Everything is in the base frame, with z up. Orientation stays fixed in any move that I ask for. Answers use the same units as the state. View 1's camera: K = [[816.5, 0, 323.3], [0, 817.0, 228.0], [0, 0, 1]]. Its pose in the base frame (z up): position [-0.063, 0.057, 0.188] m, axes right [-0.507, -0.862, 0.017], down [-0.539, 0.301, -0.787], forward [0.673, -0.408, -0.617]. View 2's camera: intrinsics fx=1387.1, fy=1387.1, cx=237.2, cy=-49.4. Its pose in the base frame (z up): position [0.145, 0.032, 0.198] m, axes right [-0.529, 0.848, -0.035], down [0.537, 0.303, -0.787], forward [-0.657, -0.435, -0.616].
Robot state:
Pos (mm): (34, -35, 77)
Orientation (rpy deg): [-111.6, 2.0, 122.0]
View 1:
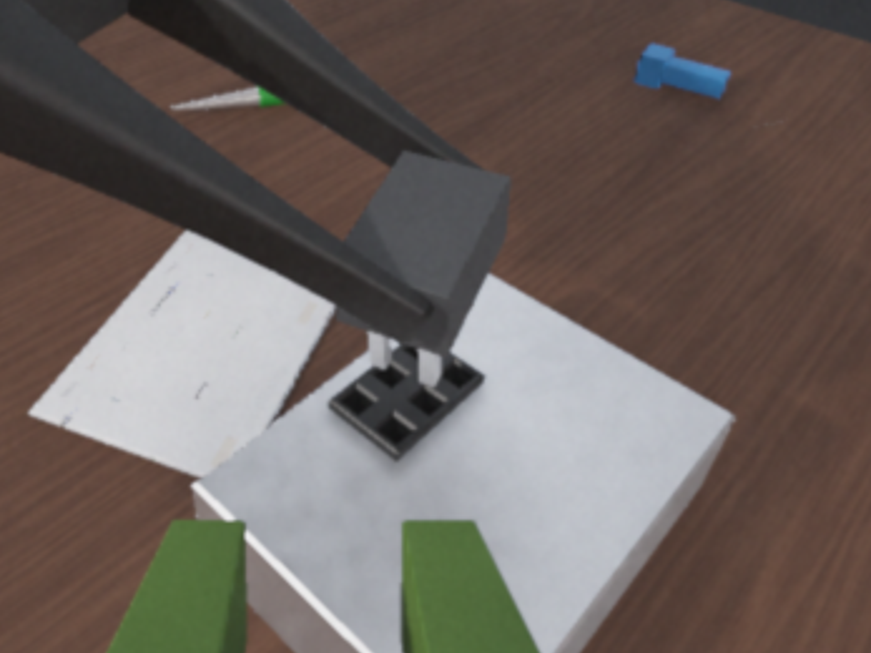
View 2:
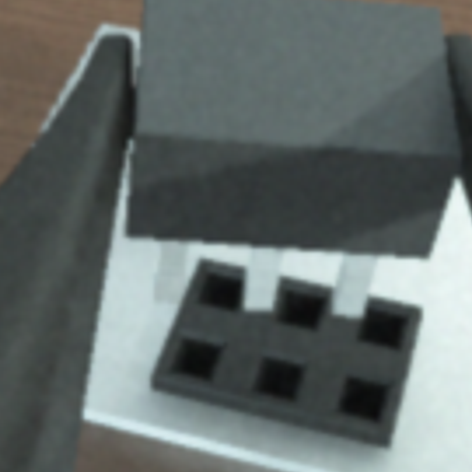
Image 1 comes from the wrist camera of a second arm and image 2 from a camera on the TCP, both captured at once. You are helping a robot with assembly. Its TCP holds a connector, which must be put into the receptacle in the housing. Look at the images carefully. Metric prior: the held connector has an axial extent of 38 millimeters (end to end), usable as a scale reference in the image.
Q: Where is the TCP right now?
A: (34, -35, 77)
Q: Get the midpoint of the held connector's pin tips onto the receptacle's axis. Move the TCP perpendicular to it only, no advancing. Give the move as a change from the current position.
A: (-1, 4, 0)
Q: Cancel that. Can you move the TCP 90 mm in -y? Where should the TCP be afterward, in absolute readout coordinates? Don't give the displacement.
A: (34, -125, 77)
